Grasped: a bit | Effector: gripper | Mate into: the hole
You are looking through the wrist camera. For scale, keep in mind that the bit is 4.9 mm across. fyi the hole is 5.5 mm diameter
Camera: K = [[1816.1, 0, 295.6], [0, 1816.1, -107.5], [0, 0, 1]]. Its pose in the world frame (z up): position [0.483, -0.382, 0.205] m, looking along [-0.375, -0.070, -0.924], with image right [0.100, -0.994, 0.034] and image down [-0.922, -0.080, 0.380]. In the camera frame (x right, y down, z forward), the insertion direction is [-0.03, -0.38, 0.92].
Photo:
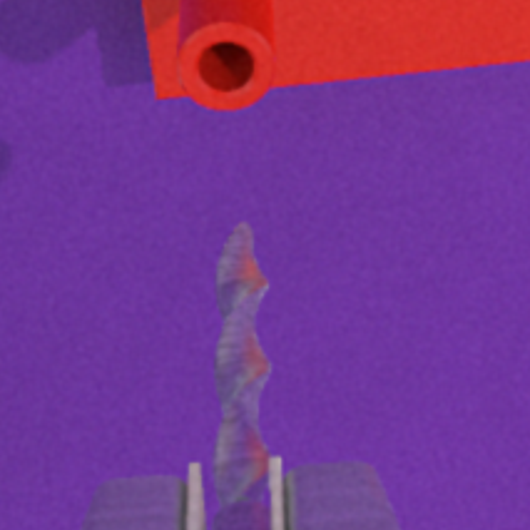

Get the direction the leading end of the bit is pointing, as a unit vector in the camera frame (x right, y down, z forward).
[-0.03, -0.37, 0.93]

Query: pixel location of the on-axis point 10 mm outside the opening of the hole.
(225, 120)

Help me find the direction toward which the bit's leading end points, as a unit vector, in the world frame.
[-0.01, 0.00, -1.00]

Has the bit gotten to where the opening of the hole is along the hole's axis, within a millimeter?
No

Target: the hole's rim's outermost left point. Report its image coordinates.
(197, 69)

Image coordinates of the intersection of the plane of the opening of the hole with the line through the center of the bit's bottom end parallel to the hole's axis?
(241, 187)

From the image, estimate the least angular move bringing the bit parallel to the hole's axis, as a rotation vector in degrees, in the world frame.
[0, 0, 0]

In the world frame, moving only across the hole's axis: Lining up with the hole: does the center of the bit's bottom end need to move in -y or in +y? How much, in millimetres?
2.6 mm +y

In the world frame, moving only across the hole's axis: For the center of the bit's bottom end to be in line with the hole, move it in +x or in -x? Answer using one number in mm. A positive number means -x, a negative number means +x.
-13.1

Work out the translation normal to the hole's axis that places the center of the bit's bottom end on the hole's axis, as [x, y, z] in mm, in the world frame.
[13.1, 2.6, 0.0]

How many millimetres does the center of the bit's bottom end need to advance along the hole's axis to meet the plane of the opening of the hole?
10.1 mm

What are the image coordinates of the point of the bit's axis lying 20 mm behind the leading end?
(243, 375)

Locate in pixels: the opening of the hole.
(226, 69)

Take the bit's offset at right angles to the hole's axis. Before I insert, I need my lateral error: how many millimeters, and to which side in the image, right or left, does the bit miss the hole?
1.4 mm, right

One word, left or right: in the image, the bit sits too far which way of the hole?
right

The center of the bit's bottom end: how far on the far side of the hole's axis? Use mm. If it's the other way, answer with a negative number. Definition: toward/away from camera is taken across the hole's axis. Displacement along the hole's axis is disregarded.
13.3
